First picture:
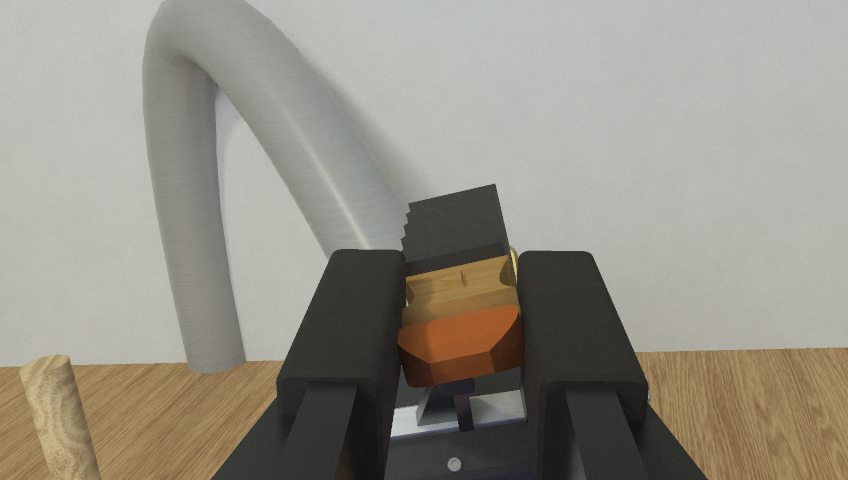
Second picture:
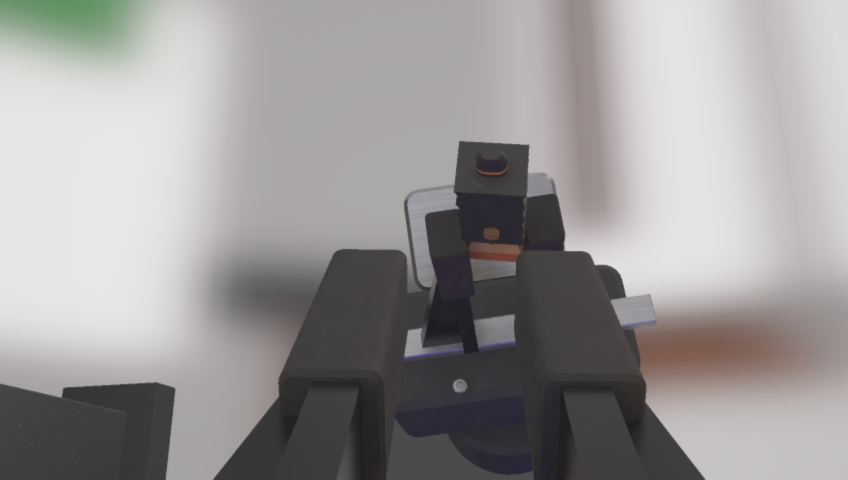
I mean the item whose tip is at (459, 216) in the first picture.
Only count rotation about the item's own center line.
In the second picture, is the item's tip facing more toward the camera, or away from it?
toward
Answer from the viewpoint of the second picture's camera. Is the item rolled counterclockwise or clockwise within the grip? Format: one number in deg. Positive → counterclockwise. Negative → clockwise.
-13
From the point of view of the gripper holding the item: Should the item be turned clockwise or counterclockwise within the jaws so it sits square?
clockwise
